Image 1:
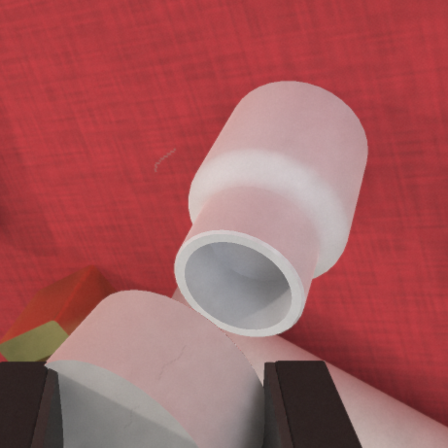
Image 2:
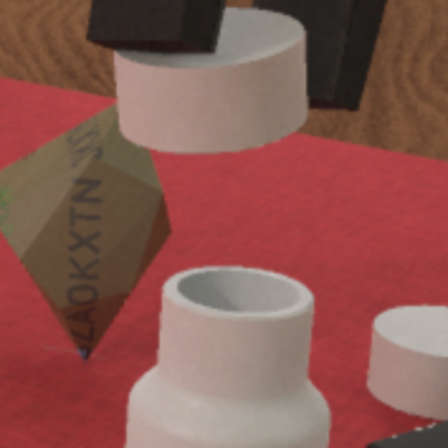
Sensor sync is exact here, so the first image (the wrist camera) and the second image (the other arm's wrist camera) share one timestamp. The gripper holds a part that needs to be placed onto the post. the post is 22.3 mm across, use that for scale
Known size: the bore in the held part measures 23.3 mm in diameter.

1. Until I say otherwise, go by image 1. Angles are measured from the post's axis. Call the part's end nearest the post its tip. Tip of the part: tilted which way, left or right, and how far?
9° to the right
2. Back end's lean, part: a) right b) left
b
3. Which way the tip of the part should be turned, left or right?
It should be turned to the left.
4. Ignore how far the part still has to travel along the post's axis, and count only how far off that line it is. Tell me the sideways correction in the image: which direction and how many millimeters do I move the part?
Right, 3.1 mm
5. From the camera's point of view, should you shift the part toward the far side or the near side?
The far side
